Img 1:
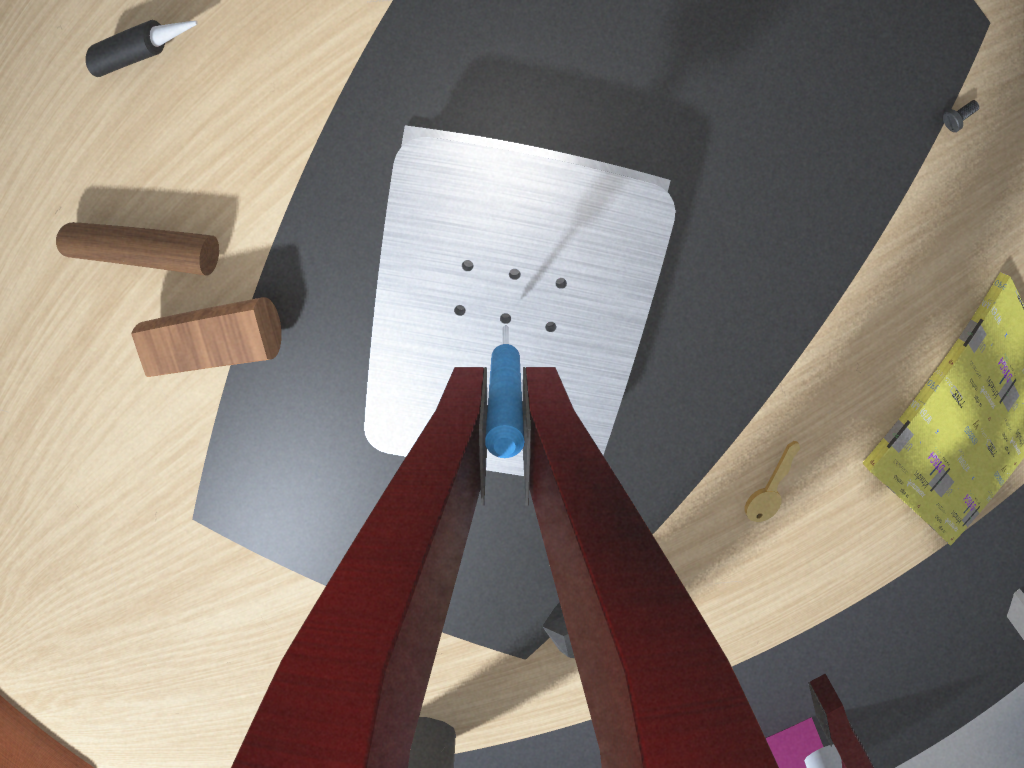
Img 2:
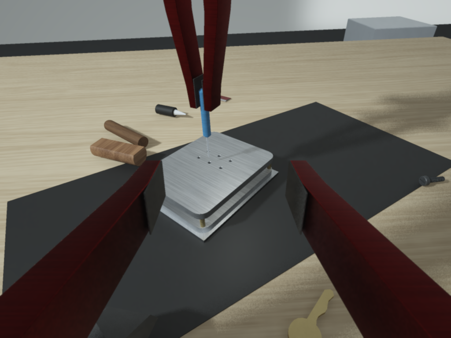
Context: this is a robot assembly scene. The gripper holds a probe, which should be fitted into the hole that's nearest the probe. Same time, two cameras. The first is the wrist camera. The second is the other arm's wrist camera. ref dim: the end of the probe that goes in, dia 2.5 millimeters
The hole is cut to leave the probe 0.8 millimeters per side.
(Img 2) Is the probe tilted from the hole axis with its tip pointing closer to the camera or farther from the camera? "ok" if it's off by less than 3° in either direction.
ok
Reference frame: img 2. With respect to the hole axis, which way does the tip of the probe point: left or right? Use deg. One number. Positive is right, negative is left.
0
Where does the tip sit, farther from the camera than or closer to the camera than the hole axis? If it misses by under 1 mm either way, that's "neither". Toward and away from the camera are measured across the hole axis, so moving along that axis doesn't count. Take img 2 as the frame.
neither
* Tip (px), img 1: [505, 325]
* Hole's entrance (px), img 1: [505, 318]
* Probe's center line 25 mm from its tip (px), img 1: [505, 351]
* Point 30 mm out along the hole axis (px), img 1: [505, 349]
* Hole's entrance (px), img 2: [209, 162]
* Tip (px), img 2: [209, 157]
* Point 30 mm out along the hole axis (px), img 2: [207, 139]
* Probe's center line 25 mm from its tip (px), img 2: [207, 138]
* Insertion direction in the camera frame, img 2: [0.03, 0.80, 0.59]
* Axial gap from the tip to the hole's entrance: 7.1 mm
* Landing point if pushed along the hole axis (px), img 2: [209, 162]
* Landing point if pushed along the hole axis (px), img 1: [505, 318]
